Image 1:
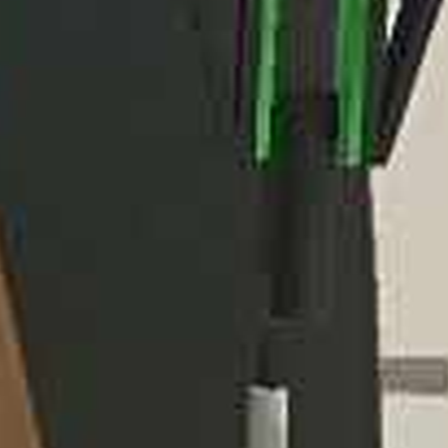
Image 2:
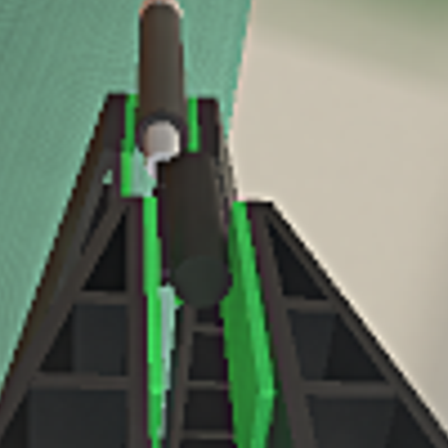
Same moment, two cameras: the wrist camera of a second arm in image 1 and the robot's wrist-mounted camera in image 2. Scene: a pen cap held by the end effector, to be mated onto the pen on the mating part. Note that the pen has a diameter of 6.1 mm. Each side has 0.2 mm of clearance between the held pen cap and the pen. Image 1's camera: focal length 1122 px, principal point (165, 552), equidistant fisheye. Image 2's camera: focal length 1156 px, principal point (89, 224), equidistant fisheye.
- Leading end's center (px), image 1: (298, 316)
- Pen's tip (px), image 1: (270, 323)
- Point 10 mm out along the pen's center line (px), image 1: (272, 253)
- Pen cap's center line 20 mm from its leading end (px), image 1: (306, 181)
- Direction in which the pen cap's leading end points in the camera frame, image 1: [-0.04, 0.94, 0.33]
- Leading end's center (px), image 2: (190, 171)
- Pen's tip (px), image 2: (162, 188)
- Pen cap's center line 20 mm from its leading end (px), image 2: (197, 233)
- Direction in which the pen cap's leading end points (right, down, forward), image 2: [0.03, -0.49, 0.87]
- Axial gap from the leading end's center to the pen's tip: 0.9 mm
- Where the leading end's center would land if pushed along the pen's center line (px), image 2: (190, 169)
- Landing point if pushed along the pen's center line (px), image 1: (298, 322)
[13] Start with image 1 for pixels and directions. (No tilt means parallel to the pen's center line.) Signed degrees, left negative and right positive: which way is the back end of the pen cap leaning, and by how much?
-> +1.9°
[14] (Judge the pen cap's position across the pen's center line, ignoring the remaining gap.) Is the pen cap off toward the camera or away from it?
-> away
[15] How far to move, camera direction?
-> 4.0 mm toward the camera.
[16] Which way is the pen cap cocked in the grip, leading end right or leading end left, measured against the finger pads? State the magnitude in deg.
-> 0.3 degrees right
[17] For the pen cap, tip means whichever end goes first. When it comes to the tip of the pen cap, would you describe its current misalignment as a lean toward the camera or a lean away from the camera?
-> Away
